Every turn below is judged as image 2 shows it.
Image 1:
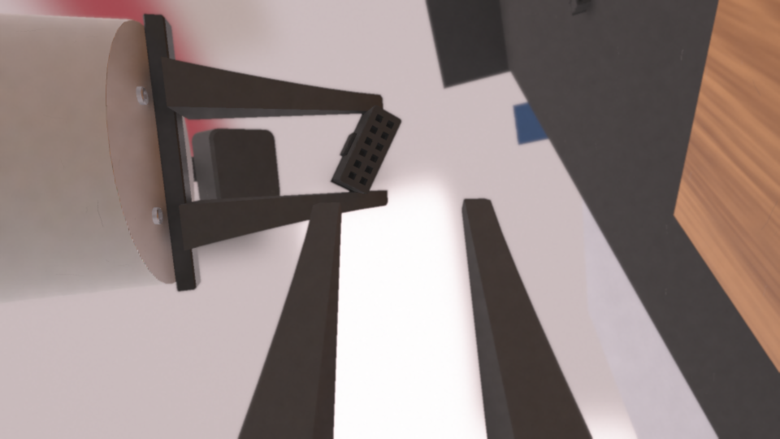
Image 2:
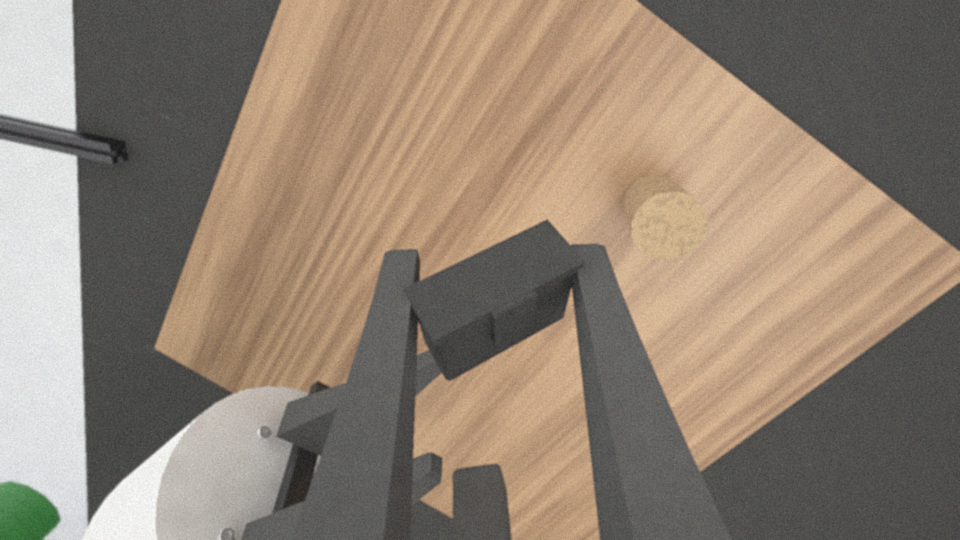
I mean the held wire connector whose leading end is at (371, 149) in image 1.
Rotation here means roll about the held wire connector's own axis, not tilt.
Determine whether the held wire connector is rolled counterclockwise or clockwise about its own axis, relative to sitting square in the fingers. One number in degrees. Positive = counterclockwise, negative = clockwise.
29
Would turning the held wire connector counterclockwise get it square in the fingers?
no
